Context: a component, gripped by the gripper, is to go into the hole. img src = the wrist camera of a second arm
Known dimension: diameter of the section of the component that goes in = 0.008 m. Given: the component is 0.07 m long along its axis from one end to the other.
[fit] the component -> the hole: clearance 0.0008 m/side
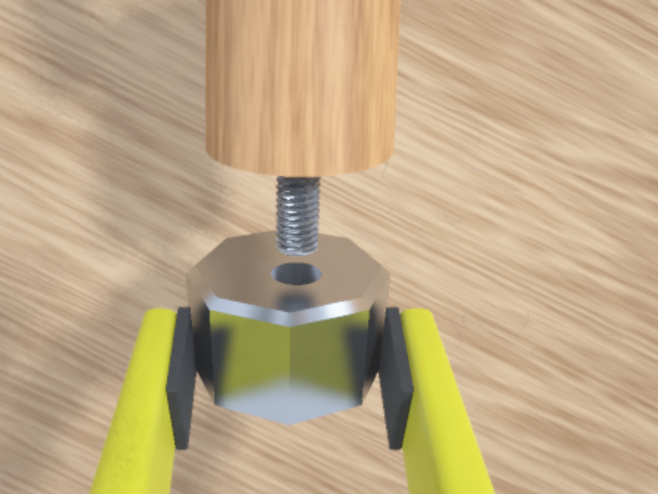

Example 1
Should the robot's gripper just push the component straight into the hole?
Yes. It's lined up and straight, so push it straight in.
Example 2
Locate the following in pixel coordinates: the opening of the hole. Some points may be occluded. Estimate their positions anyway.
[296, 273]
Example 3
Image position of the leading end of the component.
[296, 247]
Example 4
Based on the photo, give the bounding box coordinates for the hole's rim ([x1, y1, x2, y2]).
[271, 262, 321, 285]
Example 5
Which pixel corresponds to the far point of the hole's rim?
[296, 262]
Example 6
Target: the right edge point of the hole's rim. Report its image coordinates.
[321, 273]
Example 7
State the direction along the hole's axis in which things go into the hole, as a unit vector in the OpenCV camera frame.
[0.00, 0.88, 0.48]
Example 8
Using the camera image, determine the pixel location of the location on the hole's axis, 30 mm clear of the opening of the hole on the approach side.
[299, 114]
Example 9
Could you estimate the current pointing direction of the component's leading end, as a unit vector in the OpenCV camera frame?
[-0.01, 0.88, 0.48]
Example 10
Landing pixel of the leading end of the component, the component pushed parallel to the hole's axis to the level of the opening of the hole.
[296, 273]
